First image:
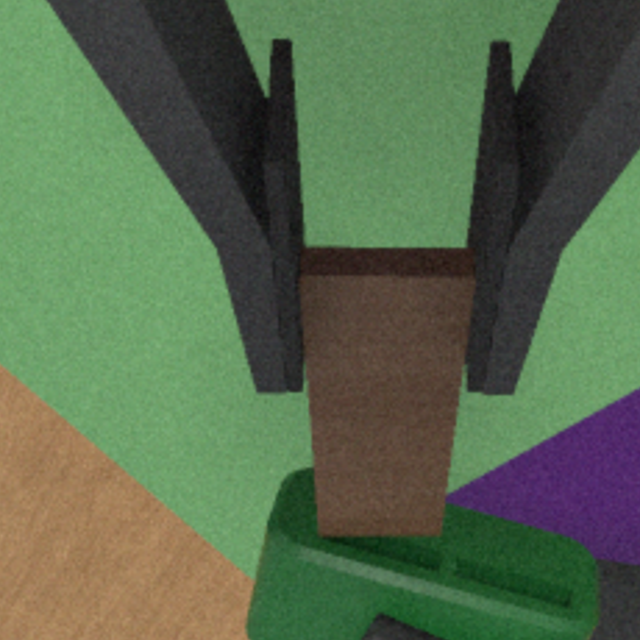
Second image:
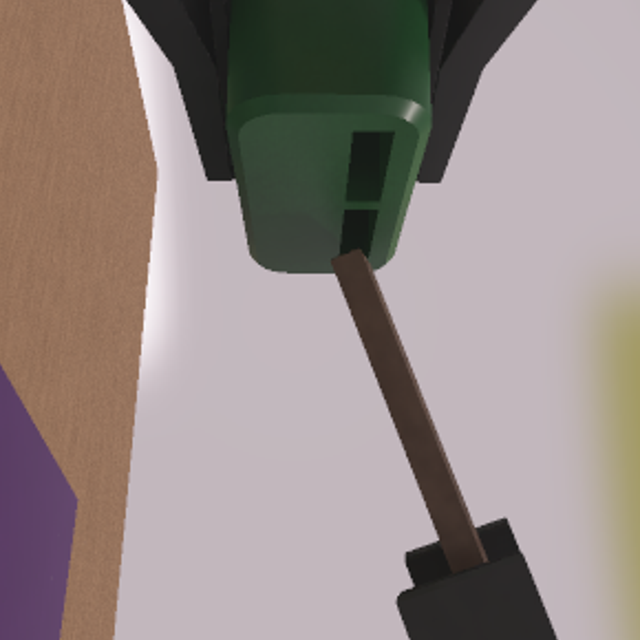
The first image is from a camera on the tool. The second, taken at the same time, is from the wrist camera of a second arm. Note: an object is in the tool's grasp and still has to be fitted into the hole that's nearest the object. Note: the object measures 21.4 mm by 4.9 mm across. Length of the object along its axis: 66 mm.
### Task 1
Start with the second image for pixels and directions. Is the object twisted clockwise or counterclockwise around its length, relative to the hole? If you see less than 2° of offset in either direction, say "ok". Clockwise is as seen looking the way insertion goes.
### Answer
Counterclockwise
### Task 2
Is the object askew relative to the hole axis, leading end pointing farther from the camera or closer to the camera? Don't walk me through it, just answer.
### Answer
Closer
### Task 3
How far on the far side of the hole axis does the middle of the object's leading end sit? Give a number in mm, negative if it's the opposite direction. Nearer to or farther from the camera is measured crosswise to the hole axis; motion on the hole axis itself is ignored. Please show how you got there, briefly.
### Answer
The second image: leading end at [351, 261], hole at [357, 235]
The first image: leading end at [379, 523], hole at [382, 545]
Let g be the gap along the axis, d the offset away from the second image's camera, and s the offset to the right in the second image
s ≈ -1.0 mm
In the second image it looks 4.3 mm out along the axis: 0.93 g + 0.37 d = 4.3
In the first image it looks -1.6 mm across the axis (right is positive): -0.99 d + 0.12 s = -1.6
Solving: g = 4.0 mm, d = 1.5 mm
Answer: 1.5
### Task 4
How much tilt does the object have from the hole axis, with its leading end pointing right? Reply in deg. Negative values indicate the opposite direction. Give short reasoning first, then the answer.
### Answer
Leading end at [351, 261]
50 mm back along its center line: [465, 550]
If it were straight, that would be at [352, 576]
The difference has a component of 116.3 px right
At about 6.52 px/mm, that's 116.3 / 6.52 = 17.8 mm
Its back end leans asin(17.8 / 50) = 21° that way, so its leading end points left
Answer: -21
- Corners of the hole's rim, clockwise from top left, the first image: [326, 520], [442, 552], [439, 571], [321, 538]
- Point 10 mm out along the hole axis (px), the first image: [395, 504]
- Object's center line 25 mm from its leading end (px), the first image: [382, 446]
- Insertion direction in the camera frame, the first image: [-0.23, 0.70, 0.67]
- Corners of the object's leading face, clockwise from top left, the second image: [329, 259], [359, 247], [370, 264], [344, 274]
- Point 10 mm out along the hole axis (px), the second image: [357, 293]
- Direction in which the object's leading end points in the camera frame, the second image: [-0.35, -0.93, 0.12]
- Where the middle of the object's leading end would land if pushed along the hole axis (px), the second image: [351, 239]
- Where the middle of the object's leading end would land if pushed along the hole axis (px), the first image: [374, 540]
